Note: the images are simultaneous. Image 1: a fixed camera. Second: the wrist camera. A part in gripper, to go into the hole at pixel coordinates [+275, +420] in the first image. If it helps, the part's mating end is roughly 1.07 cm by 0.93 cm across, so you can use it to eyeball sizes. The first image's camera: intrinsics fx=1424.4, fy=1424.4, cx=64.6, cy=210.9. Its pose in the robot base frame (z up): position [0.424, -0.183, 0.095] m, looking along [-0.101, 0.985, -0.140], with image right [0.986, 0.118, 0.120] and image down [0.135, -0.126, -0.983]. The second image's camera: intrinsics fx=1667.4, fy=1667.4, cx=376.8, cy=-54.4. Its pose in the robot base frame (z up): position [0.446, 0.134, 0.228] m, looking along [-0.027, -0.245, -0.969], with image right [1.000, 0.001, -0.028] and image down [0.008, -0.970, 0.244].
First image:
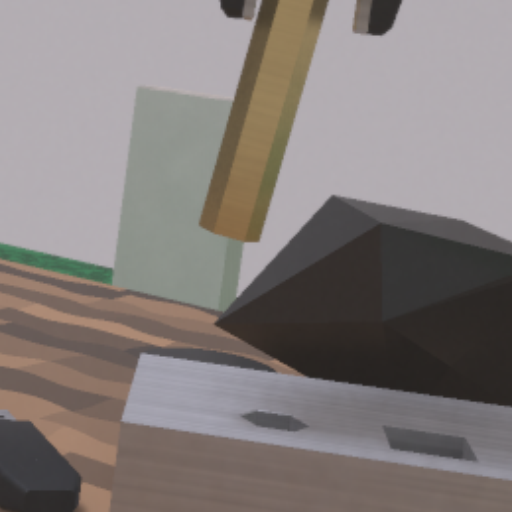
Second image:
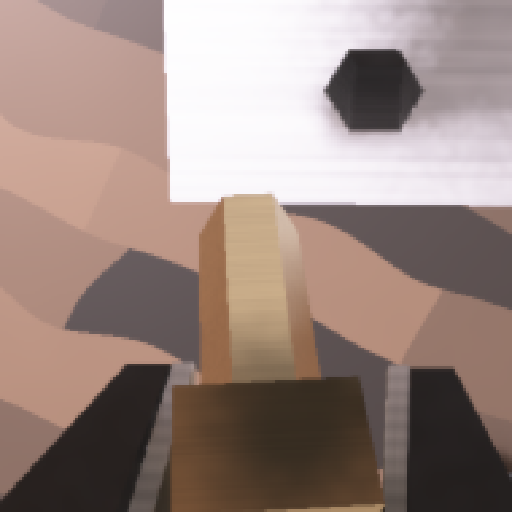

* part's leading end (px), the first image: (228, 233)
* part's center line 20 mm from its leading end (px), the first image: (260, 120)
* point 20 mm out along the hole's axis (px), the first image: (291, 310)
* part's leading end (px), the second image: (248, 234)
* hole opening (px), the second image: (374, 91)
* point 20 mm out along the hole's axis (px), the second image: (368, 148)
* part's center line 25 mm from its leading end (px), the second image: (257, 342)
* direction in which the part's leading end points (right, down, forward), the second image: [-0.11, -0.24, 0.96]
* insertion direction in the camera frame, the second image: [0.03, -0.24, 0.97]
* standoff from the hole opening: 32.6 mm
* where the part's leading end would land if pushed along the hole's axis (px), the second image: (275, 128)
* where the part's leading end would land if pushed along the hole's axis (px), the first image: (203, 417)

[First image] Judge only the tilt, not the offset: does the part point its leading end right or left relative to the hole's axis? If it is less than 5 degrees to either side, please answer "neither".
left

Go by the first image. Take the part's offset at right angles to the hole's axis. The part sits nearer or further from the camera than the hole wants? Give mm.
Nearer, 5.6 mm.

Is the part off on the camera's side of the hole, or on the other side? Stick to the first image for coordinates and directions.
the camera's side

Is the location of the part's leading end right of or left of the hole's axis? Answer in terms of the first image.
left
